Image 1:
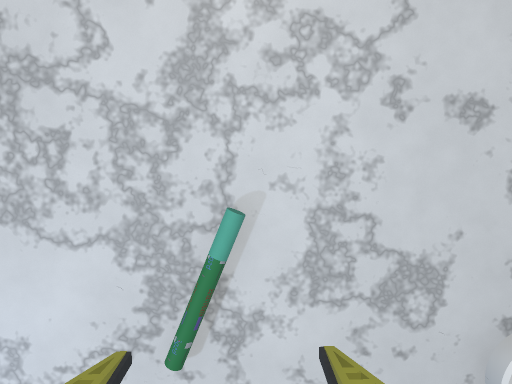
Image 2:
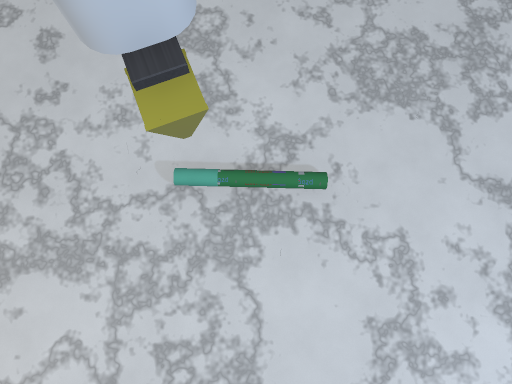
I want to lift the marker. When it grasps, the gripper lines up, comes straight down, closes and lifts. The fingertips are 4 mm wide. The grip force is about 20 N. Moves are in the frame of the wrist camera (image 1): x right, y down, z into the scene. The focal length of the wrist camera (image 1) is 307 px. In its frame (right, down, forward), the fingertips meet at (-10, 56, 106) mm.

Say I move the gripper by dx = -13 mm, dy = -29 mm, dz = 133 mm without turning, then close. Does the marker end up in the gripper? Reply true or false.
false
